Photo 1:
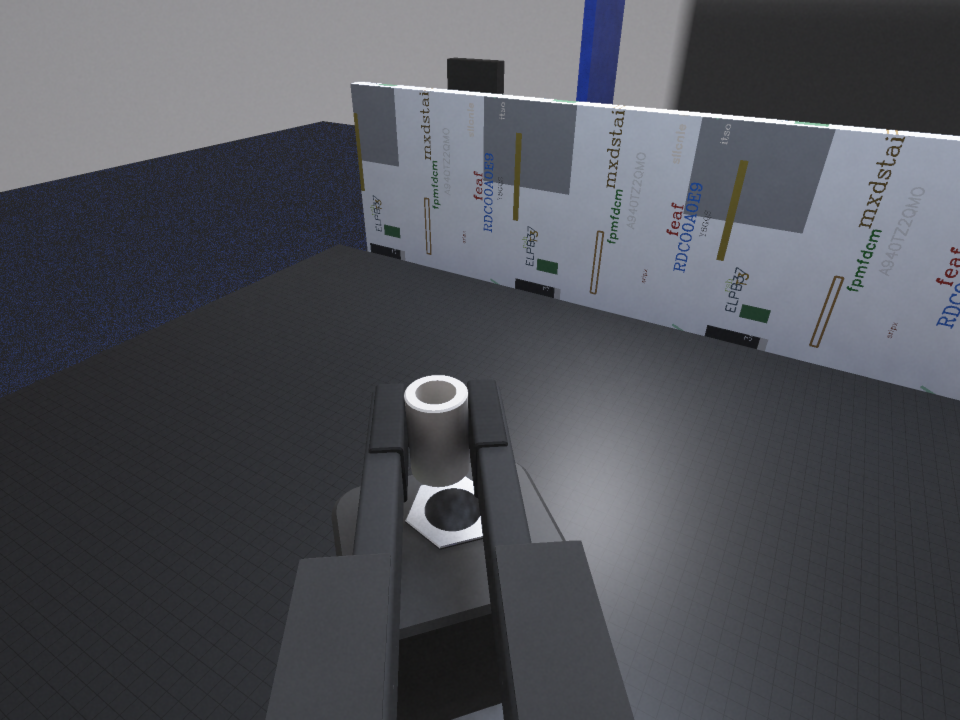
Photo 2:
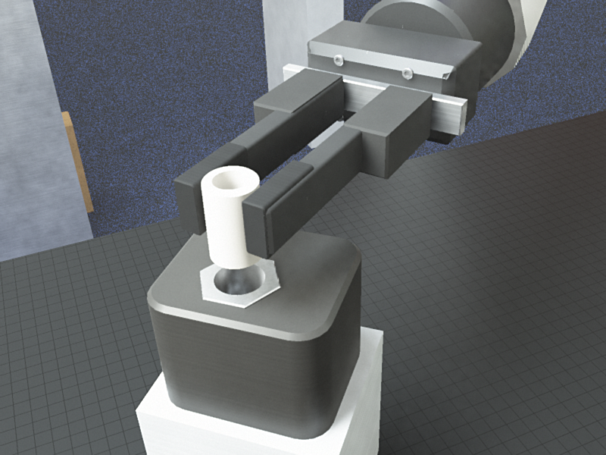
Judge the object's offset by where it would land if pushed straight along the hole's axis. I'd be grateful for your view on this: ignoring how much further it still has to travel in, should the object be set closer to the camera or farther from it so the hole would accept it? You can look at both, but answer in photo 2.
farther
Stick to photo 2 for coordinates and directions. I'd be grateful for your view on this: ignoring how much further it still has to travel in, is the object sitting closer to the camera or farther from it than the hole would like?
closer
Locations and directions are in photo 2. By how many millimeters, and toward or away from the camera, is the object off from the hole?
5 mm toward the camera.
